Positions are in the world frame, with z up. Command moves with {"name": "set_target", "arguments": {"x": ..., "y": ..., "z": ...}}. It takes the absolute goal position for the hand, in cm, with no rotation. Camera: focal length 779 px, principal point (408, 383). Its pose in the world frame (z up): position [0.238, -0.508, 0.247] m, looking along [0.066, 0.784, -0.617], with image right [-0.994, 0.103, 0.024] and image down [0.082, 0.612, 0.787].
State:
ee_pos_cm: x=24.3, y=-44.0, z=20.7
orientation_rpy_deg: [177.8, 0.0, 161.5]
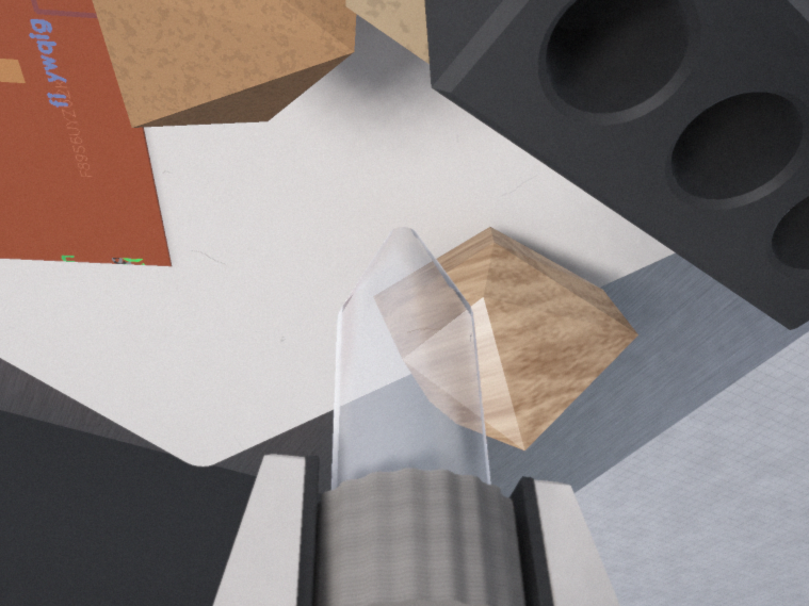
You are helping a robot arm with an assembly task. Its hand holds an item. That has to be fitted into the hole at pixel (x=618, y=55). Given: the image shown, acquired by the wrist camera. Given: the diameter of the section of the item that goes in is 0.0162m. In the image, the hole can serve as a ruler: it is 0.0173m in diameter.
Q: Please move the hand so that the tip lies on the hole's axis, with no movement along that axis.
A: {"name": "set_target", "arguments": {"x": 21.5, "y": -45.5, "z": 20.7}}
